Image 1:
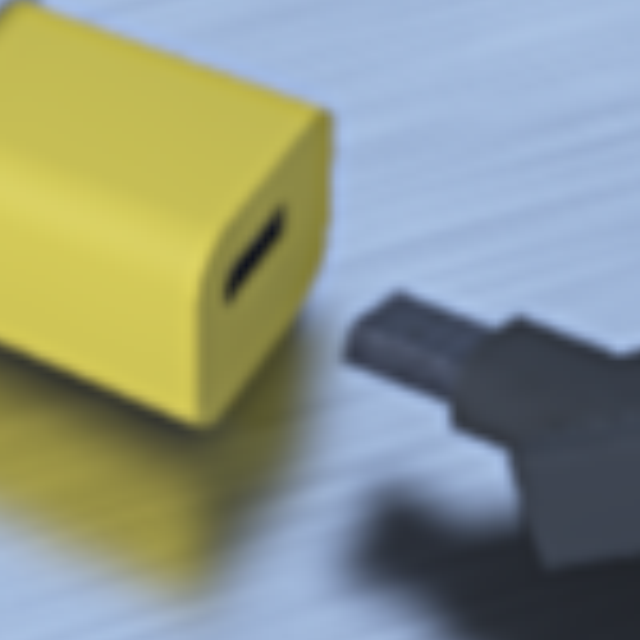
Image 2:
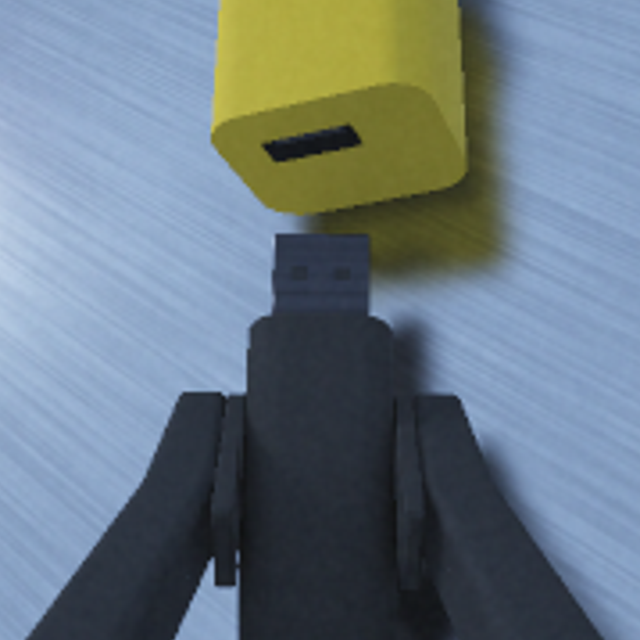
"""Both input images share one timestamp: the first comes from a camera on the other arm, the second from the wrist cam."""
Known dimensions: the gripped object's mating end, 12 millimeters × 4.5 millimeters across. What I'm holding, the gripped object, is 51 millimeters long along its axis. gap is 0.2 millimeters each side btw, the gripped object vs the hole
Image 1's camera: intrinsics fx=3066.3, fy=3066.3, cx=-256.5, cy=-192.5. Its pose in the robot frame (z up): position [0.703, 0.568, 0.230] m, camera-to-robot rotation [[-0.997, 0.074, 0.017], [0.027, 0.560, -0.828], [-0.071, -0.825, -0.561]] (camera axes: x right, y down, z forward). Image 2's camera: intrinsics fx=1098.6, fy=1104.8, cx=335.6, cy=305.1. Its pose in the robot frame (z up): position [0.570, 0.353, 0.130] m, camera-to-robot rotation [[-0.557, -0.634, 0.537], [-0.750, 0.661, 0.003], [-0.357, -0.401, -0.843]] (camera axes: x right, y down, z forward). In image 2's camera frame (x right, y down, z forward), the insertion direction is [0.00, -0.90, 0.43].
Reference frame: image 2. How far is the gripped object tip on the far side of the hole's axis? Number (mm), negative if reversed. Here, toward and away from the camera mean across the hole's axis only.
3.3
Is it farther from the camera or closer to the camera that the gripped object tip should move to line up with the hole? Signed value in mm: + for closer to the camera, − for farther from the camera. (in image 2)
3.3
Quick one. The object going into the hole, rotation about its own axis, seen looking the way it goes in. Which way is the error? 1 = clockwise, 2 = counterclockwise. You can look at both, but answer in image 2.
1
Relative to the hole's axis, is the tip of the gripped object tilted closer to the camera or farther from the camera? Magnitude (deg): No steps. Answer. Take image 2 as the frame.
0.0 degrees
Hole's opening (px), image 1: (255,253)
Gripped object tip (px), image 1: (367,324)
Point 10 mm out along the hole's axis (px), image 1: (347,289)
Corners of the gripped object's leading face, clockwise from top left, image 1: (348,321), (396,286), (387,327), (338,363)
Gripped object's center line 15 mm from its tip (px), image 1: (512,381)
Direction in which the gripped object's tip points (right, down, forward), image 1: [-0.81, -0.28, 0.51]
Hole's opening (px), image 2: (312,144)
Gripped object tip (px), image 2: (321,241)
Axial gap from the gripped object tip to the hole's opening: 12.3 mm
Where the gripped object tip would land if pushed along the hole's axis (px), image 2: (322,158)
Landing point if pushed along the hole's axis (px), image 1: (254,279)
